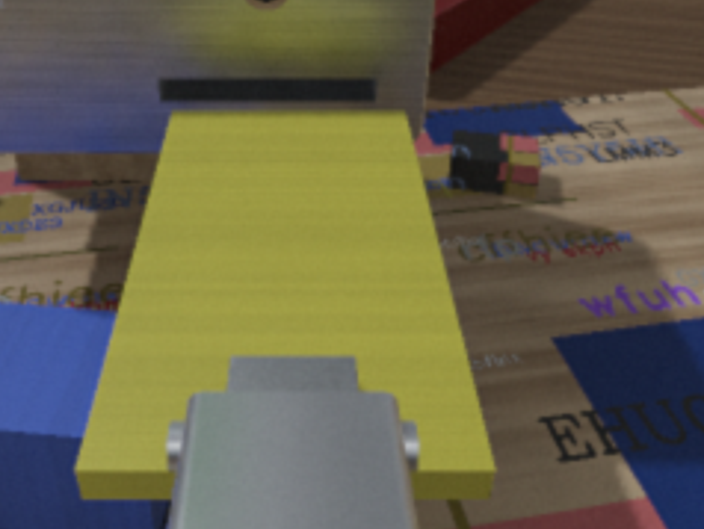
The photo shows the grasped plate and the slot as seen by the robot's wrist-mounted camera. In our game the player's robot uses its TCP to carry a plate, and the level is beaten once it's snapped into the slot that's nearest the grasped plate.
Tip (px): (288, 122)
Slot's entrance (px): (267, 90)
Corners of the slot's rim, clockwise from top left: (157, 79), (377, 79), (376, 102), (159, 102)
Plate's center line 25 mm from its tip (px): (288, 187)
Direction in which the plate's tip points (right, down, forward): [0.00, -0.48, 0.88]
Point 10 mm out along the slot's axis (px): (266, 111)
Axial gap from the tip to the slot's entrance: 14 mm
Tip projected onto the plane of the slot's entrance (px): (288, 91)
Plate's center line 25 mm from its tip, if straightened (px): (288, 187)

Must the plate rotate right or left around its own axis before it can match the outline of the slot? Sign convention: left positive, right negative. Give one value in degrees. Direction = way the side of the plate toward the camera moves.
0

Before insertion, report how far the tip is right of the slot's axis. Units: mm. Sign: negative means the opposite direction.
+5
